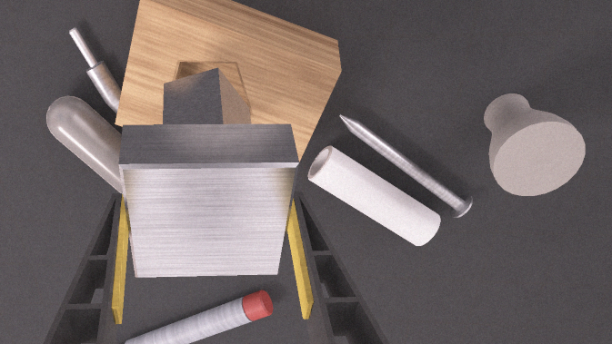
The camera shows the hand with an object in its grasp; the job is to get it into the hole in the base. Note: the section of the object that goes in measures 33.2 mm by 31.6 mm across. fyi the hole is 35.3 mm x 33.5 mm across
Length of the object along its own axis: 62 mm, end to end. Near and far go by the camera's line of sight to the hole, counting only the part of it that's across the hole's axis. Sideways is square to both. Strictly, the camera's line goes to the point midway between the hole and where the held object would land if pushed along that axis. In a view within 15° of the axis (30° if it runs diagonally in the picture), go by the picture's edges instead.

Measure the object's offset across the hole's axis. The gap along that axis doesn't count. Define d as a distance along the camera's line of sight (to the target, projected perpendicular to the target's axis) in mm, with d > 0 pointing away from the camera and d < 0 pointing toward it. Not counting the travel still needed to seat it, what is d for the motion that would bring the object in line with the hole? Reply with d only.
4.0
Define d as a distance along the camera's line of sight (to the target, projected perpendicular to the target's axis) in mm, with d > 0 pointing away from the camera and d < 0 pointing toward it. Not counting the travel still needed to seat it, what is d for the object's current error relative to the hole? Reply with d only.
-4.0
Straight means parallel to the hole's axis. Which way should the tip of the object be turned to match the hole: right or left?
Right
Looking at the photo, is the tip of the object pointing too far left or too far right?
It's pointing too far left.
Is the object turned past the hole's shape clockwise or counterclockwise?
counterclockwise
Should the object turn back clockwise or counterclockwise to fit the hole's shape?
clockwise
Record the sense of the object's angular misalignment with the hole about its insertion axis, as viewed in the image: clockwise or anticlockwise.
anticlockwise
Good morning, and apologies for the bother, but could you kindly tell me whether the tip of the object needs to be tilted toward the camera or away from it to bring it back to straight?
Away
